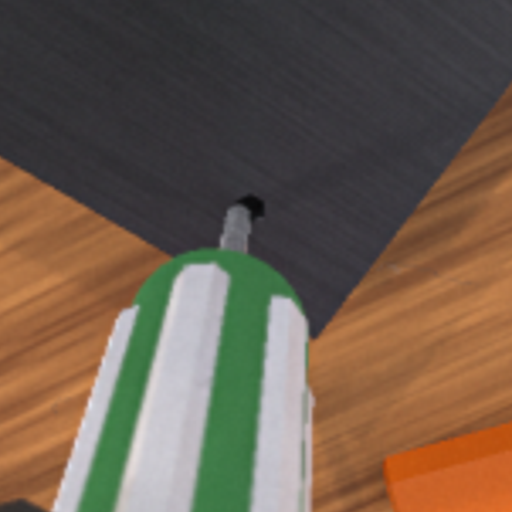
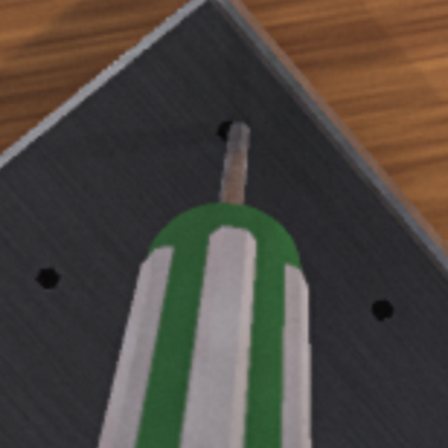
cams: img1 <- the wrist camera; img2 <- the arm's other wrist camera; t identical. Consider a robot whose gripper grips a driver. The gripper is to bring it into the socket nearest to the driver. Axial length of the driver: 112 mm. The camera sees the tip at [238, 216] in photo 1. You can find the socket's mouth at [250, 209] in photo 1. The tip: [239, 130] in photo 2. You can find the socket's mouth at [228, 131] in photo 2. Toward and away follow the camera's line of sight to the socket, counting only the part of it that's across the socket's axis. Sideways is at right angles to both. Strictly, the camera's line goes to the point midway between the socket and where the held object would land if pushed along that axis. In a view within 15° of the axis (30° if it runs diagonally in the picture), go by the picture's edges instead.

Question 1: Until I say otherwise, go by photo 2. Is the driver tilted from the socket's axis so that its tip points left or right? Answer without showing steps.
left
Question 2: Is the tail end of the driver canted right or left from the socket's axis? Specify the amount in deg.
right, 6°
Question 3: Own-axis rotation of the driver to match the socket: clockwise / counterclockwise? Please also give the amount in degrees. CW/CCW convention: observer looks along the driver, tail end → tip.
Can't tell exactly from this view: somewhere between 7° clockwise and 26° counterclockwise. I'd look again from closer, or from another side.
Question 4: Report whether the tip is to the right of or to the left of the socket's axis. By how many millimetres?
right, 1 mm
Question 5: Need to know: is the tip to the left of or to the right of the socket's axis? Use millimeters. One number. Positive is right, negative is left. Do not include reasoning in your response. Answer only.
1
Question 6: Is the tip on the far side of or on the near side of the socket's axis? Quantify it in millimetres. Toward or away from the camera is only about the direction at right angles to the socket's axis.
near side, 1 mm
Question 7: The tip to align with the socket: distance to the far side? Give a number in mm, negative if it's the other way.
1
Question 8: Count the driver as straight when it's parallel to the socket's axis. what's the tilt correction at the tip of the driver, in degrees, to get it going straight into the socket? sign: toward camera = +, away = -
-8°
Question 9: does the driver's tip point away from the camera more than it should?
no
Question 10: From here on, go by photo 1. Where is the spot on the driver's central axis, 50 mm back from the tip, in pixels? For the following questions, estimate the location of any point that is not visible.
[209, 388]
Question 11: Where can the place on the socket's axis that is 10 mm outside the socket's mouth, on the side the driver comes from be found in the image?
[254, 248]
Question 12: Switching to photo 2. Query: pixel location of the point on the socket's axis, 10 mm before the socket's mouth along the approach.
[221, 151]
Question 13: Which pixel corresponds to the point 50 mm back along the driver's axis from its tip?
[216, 334]
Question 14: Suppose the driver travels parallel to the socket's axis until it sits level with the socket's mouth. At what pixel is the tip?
[239, 129]
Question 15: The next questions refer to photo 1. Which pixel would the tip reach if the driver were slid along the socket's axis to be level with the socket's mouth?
[238, 215]
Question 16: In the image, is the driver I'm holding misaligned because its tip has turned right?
Yes
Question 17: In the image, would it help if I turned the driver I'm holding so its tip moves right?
No
